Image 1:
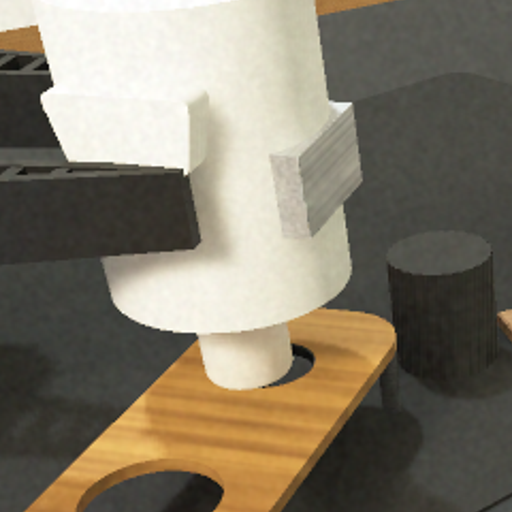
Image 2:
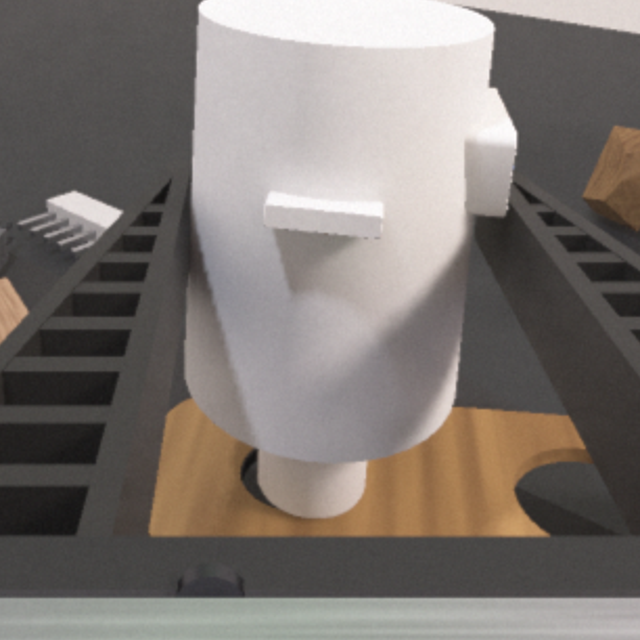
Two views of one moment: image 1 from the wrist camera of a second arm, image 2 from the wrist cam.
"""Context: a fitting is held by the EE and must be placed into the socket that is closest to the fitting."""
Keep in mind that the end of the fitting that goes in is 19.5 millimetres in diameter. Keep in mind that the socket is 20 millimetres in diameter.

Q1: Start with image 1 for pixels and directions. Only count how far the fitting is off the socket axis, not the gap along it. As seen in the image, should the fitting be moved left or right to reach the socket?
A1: Right
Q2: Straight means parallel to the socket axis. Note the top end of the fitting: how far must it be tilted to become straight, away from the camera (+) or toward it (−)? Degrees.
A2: 2.8°
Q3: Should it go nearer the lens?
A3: No
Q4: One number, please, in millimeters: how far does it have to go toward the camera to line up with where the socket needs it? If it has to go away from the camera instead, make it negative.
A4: -0.9 mm
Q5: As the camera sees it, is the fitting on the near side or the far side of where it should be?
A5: the near side
